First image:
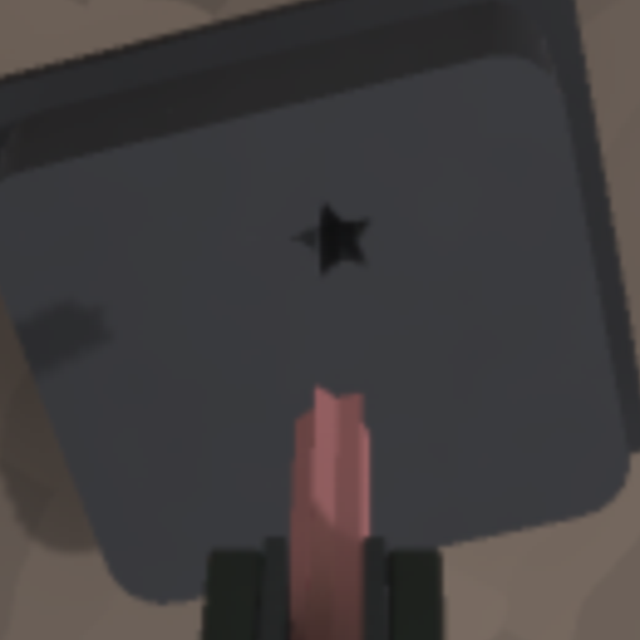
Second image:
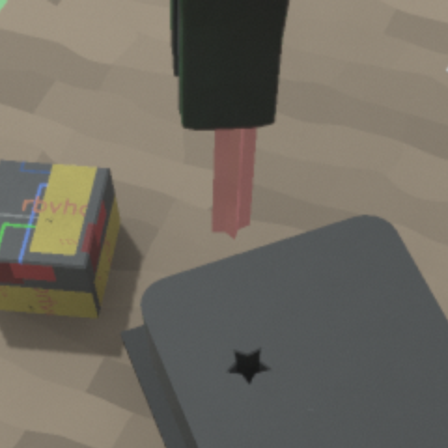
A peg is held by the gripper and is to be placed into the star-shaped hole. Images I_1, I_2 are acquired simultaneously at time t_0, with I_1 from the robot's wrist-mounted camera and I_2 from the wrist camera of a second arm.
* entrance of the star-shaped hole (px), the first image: (334, 241)
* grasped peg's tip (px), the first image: (333, 416)
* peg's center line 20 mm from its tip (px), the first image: (331, 534)
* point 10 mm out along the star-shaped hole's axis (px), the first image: (334, 275)
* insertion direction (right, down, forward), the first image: [-0.02, -0.59, 0.81]
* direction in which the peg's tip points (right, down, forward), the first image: [0.00, -0.66, 0.75]
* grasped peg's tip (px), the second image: (229, 223)
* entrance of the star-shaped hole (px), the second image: (248, 364)
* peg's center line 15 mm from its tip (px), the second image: (231, 166)
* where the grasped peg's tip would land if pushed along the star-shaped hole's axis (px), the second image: (240, 366)
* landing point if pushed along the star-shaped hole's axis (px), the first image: (332, 227)
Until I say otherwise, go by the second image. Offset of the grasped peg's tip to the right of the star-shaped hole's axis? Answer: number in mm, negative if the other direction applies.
-2
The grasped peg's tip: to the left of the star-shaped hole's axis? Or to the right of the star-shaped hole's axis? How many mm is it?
2 mm left
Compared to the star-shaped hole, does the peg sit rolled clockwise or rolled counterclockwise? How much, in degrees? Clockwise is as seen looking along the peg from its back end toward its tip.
13° counterclockwise
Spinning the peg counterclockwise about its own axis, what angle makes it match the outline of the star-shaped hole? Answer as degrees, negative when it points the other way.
-13
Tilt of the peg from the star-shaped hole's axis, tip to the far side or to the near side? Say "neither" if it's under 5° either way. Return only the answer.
neither
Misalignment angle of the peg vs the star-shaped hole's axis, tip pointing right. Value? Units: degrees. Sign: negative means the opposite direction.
-5
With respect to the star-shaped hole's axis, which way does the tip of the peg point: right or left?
left
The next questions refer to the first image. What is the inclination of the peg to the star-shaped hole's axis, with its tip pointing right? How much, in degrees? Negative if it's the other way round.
1
